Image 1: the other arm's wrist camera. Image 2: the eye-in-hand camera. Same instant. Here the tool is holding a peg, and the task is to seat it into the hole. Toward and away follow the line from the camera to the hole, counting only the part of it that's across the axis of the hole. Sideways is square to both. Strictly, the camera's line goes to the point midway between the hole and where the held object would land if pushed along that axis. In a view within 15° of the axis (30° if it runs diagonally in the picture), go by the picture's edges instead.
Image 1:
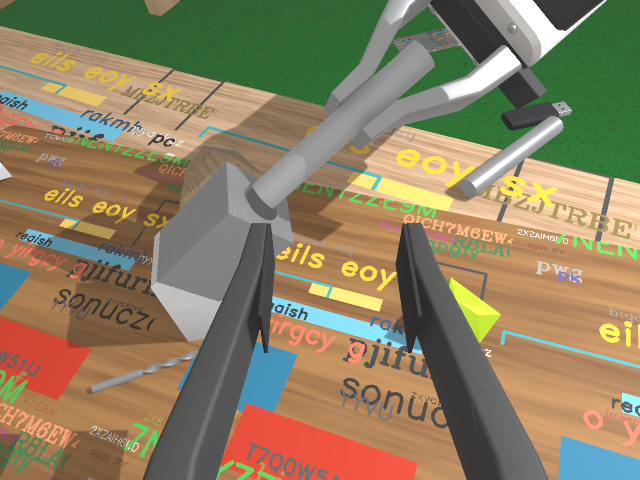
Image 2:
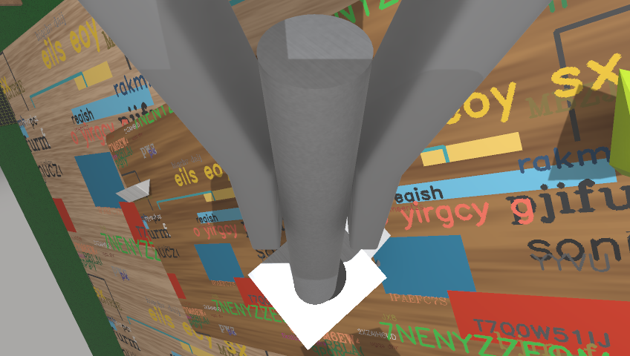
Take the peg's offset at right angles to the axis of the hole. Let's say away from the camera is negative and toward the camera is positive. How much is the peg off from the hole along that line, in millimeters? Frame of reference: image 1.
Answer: +2 mm
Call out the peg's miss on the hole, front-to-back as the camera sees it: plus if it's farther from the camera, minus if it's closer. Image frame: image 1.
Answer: -2 mm
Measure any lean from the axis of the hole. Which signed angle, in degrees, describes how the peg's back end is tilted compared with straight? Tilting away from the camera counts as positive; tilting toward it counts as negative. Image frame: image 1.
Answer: +22.1°
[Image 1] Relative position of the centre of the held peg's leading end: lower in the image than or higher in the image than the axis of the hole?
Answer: higher
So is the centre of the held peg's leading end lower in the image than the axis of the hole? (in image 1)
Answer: no
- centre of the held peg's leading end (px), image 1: [262, 196]
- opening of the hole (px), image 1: [262, 204]
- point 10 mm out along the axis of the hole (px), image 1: [275, 192]
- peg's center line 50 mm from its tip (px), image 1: [343, 124]
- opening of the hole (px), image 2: [321, 275]
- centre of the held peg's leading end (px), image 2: [314, 283]
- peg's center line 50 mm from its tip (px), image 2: [314, 217]
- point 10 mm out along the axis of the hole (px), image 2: [322, 277]
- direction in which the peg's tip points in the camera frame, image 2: [0.00, 0.55, 0.84]
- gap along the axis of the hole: 5 mm
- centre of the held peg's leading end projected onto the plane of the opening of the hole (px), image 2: [314, 282]
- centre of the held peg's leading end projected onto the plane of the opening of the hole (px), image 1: [256, 202]
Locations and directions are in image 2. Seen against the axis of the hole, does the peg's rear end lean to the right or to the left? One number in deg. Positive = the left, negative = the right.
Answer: 1.0
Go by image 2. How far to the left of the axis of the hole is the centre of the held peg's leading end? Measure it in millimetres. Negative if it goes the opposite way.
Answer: 2
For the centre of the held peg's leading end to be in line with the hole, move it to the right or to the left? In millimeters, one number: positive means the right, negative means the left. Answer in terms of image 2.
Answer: 2
